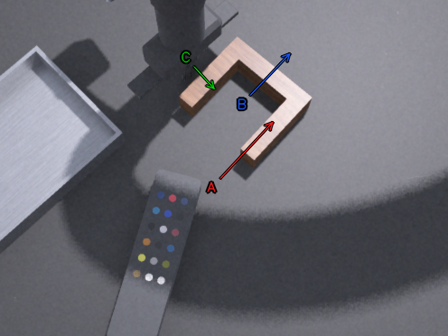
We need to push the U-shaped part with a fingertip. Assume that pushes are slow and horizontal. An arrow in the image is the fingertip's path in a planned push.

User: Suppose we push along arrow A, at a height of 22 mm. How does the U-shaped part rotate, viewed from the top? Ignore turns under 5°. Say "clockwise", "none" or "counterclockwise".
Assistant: counterclockwise
